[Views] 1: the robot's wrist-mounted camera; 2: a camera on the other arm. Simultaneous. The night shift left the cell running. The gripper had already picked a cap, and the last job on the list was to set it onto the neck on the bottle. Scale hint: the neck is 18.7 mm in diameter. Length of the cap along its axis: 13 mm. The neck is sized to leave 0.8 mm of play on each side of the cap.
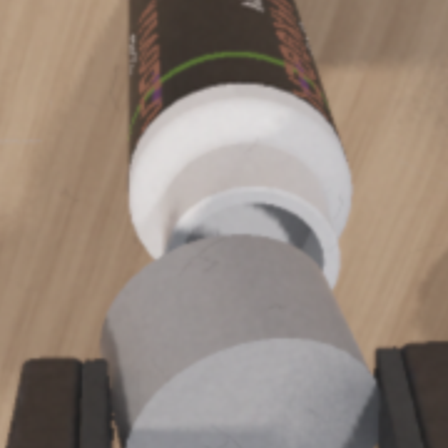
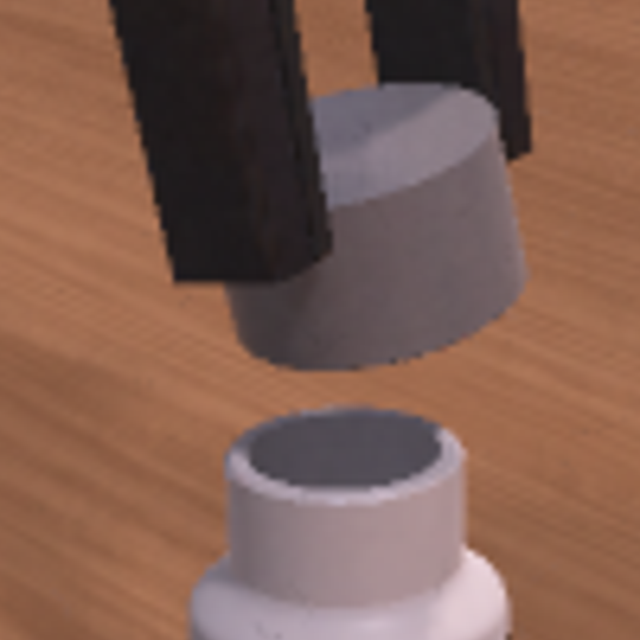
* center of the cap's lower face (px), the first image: (217, 328)
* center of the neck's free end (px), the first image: (251, 265)
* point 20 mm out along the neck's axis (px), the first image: (273, 399)
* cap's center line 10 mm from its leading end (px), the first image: (245, 409)
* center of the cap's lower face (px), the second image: (381, 301)
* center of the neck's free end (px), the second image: (343, 450)
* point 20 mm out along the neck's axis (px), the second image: (338, 207)
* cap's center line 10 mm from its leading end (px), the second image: (354, 185)
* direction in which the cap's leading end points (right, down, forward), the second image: [0.18, 0.78, 0.60]
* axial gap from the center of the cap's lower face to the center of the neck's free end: 11.2 mm
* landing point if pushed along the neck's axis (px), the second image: (383, 433)
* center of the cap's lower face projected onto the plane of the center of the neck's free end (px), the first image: (209, 259)
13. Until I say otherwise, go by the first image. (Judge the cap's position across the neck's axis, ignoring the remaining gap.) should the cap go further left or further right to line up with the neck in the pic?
further right
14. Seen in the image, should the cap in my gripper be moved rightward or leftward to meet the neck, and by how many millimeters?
Rightward, 4.2 mm
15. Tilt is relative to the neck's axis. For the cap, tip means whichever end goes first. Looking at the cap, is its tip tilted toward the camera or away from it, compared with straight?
toward
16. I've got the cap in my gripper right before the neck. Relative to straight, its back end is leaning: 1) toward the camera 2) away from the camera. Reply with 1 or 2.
2
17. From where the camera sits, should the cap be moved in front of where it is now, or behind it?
behind
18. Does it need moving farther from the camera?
Yes.
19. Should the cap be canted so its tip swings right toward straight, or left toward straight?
Right
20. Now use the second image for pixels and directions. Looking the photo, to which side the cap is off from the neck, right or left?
Right
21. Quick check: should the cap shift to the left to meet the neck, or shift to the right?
It should shift to the left.
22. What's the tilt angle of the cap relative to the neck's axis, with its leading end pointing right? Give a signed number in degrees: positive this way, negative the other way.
11
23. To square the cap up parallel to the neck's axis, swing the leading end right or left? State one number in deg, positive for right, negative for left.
-11
